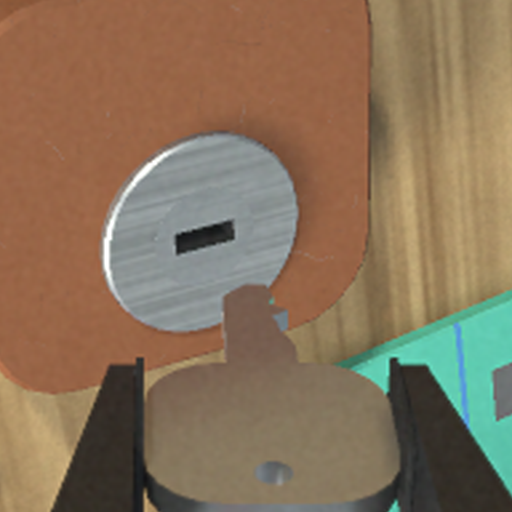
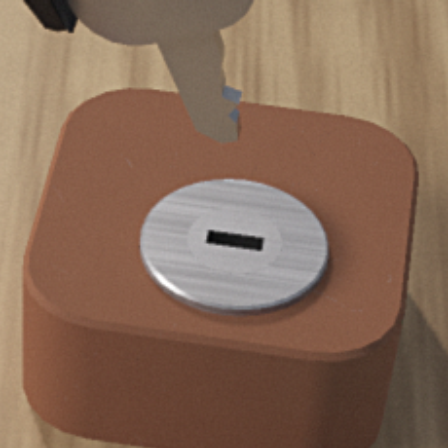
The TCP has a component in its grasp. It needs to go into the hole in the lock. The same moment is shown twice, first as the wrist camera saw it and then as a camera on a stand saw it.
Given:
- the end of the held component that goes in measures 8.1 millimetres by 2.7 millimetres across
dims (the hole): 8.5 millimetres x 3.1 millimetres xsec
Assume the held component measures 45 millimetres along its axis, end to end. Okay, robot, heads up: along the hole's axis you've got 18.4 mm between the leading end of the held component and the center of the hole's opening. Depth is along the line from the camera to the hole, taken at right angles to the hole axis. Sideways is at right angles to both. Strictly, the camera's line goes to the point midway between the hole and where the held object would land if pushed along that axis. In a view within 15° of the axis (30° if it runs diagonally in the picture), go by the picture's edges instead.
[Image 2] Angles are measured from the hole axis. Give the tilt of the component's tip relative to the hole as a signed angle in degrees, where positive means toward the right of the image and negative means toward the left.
+24°
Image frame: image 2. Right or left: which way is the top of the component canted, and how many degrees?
Left, 24 degrees
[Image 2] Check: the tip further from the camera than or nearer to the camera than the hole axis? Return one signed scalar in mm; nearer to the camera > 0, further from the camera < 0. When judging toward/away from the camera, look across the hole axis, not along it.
-1.5
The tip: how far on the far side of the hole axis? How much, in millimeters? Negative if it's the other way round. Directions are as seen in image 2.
+1.5
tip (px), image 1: [254, 293]
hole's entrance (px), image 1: [204, 237]
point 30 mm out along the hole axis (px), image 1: [316, 342]
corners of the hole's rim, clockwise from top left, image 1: [174, 234], [233, 218], [234, 239], [175, 255]
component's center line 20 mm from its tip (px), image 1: [263, 382]
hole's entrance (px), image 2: [234, 240]
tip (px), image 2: [231, 136]
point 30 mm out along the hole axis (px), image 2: [252, 78]
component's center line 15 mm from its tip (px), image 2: [194, 51]
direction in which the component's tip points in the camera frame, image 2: [0.37, 0.65, 0.66]
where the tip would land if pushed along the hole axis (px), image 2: [221, 232]
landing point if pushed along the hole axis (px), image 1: [189, 231]
